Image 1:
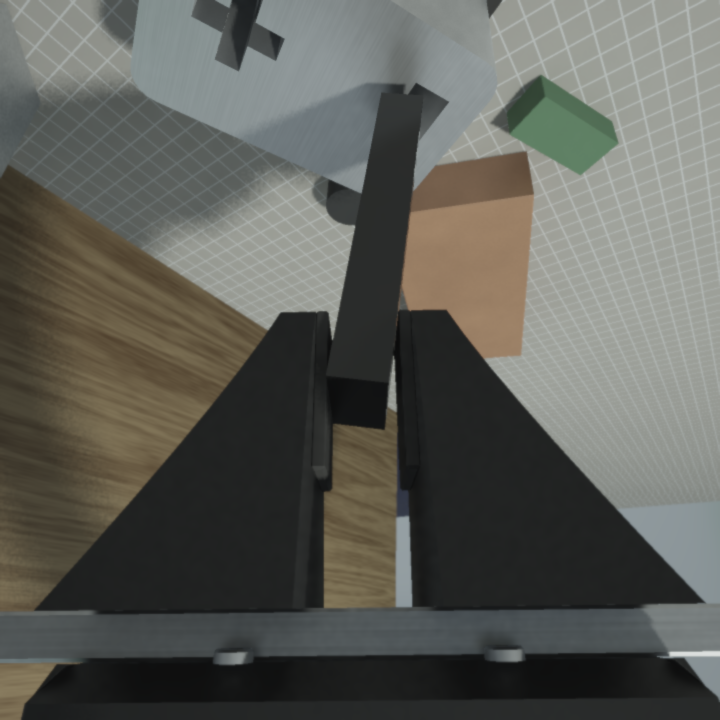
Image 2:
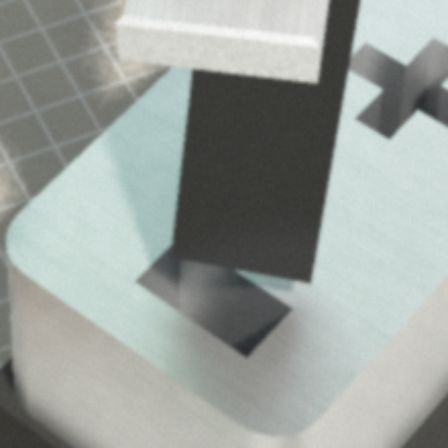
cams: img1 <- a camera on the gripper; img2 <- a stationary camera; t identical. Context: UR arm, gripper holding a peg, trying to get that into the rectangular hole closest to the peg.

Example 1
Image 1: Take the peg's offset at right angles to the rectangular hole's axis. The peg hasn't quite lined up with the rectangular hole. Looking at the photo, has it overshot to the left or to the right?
It has overshot to the left.
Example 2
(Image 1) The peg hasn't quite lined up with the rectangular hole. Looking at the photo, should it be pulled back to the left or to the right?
It should be pulled back to the right.
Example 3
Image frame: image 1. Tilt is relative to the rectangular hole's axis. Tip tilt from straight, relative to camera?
3° away from the camera.
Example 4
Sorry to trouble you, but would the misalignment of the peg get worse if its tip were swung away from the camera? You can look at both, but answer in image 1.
Yes
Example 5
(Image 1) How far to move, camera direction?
4 mm away from the camera.
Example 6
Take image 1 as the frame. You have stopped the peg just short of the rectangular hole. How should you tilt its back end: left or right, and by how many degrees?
Right, 5°
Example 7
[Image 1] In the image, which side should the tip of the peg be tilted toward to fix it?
Left
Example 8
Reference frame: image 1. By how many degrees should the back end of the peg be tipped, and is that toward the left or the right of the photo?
5°, toward the right.
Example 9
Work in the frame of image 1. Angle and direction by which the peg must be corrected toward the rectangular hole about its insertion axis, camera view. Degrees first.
29° clockwise
